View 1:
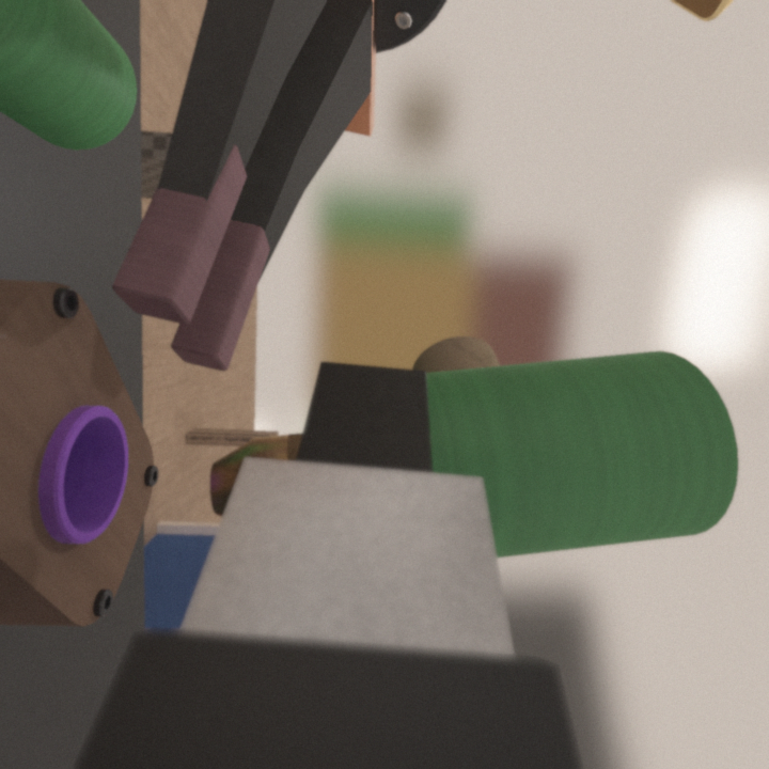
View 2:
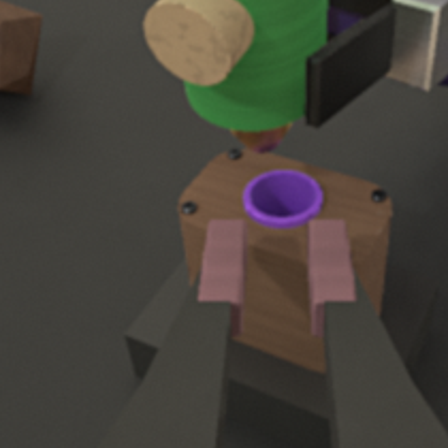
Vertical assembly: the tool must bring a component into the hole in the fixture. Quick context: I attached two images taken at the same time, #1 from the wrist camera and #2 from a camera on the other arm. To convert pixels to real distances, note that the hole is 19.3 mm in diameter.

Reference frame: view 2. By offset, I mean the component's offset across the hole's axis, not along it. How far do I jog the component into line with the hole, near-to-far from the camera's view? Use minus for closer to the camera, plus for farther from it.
-2 mm
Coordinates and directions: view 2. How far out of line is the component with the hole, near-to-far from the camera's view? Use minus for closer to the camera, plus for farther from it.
+2 mm
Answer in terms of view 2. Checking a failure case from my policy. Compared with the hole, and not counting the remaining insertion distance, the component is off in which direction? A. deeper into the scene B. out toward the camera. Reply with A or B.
A
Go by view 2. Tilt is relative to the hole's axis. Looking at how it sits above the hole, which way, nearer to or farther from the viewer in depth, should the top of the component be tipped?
Away from the viewer
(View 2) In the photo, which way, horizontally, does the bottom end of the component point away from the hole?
Right
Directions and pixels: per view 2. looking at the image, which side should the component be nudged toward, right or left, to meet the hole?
right
